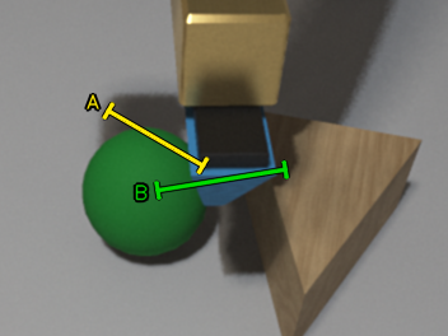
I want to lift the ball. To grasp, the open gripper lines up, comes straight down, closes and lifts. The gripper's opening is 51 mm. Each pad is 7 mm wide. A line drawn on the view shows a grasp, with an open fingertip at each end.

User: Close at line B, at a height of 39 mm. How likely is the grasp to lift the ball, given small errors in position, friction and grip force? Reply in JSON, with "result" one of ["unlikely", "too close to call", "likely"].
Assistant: {"result": "unlikely"}
